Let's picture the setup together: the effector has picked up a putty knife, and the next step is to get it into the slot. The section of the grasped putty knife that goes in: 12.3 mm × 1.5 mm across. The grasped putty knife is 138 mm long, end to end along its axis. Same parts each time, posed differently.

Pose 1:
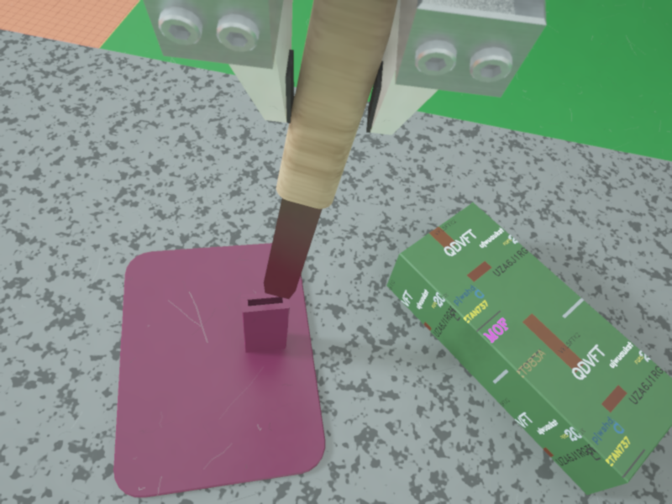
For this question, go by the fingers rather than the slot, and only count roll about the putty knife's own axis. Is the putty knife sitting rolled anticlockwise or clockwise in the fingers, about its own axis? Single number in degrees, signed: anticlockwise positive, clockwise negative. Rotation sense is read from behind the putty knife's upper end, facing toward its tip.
-6
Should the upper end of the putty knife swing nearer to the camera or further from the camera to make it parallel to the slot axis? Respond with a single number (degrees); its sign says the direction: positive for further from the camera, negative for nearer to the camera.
-1
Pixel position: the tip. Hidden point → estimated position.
(277, 295)
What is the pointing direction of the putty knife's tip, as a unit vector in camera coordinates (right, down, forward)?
[-0.22, 0.54, 0.81]
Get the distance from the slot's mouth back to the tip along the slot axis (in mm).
6.0

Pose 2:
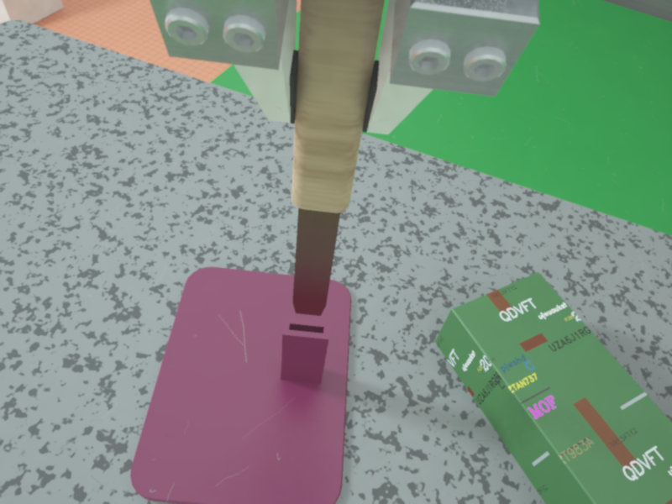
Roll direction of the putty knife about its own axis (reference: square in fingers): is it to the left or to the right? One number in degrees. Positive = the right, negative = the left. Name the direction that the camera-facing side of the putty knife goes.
0
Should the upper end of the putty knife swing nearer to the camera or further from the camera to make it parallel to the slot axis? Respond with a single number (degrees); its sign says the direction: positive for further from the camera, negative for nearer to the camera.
0
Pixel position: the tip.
(308, 313)
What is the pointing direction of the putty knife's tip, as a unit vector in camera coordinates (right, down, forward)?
[-0.10, 0.62, 0.78]
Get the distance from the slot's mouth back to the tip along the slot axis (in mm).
10.9

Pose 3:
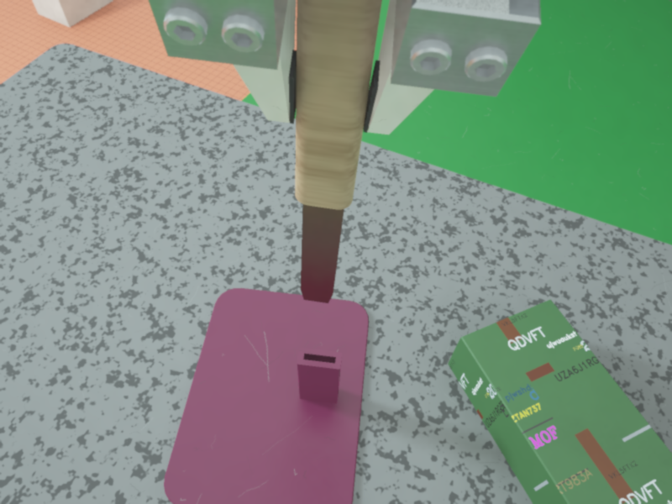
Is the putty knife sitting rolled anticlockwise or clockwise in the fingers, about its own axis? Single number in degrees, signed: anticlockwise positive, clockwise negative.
-4
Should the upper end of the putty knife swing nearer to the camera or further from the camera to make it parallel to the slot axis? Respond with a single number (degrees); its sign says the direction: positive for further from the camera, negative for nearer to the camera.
1
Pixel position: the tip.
(316, 300)
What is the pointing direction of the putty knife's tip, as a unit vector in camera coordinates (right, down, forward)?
[-0.07, 0.57, 0.82]
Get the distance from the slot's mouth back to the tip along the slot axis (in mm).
33.0

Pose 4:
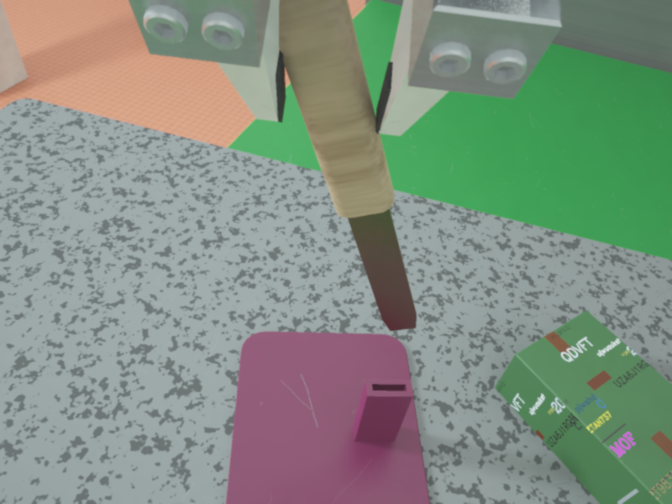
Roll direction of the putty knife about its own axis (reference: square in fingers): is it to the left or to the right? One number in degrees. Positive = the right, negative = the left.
1
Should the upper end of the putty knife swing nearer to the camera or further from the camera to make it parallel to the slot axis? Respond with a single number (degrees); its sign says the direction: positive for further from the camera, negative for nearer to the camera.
7
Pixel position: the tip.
(403, 328)
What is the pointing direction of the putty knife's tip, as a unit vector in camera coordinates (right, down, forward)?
[0.26, 0.67, 0.70]
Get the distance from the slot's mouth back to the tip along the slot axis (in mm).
30.0

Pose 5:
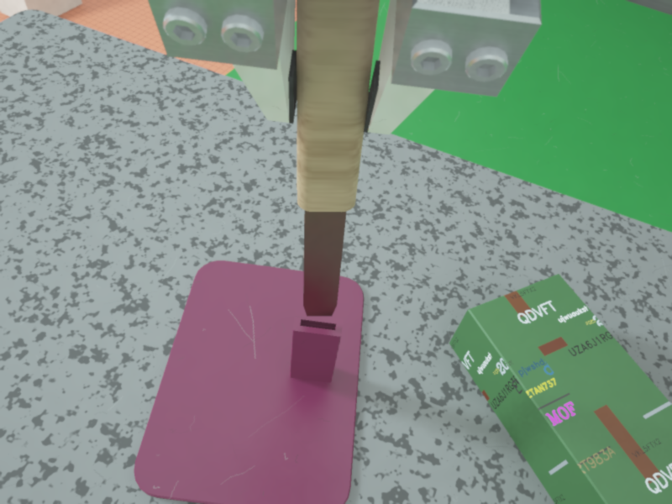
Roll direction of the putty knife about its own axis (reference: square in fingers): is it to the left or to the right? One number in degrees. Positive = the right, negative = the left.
6
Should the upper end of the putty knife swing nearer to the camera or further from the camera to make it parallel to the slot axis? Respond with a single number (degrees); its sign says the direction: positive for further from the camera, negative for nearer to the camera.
0
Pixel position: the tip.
(319, 315)
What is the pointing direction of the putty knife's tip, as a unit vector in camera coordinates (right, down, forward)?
[-0.06, 0.62, 0.78]
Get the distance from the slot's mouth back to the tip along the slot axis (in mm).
4.1

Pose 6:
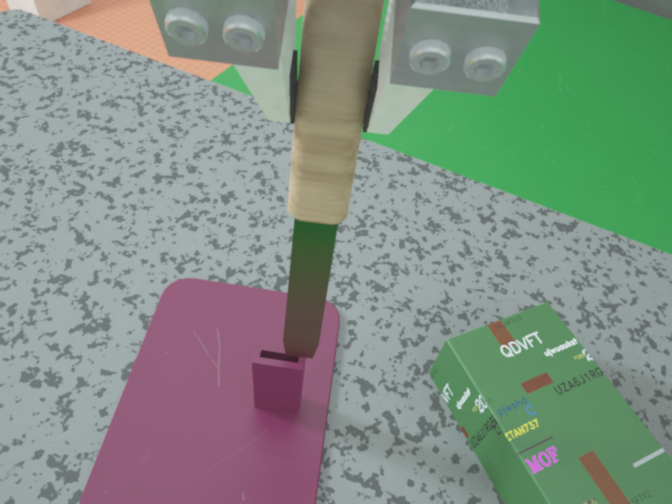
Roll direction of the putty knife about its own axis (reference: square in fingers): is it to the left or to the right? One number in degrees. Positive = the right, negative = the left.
0
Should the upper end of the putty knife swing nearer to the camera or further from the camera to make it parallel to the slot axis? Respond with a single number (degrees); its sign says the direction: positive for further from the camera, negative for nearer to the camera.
-12
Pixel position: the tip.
(299, 356)
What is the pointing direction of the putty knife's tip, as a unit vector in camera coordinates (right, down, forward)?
[-0.13, 0.77, 0.63]
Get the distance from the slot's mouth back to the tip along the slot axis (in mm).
1.2

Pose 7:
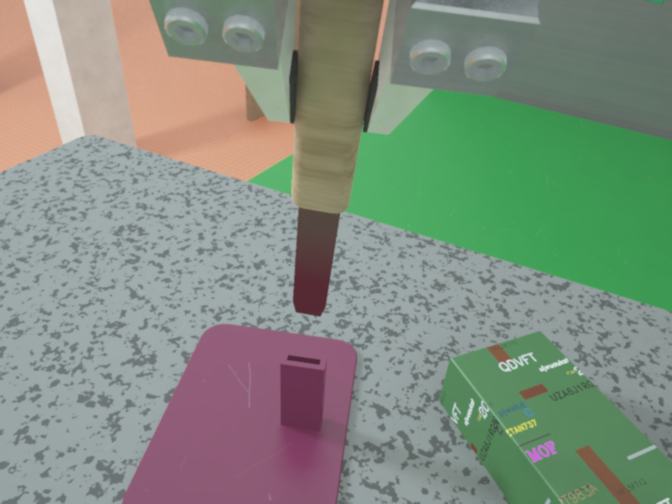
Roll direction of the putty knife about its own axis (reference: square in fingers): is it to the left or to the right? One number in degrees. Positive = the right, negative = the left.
-5
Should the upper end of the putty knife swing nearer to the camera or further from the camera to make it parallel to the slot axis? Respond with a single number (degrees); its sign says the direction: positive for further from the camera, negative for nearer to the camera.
15
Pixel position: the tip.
(308, 313)
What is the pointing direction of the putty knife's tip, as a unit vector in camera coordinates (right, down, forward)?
[-0.10, 0.62, 0.78]
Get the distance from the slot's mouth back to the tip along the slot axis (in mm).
28.0

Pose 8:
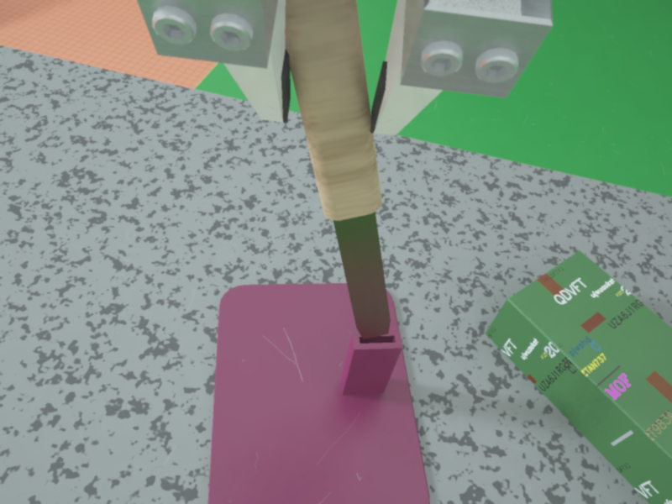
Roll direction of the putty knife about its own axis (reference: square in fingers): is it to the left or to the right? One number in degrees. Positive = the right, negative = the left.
11
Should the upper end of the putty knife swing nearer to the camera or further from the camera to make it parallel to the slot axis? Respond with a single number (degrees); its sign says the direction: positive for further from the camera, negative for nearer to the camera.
-1
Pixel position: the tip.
(375, 335)
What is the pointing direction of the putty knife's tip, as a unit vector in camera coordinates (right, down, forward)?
[0.16, 0.70, 0.70]
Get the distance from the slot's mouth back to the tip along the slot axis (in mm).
5.2
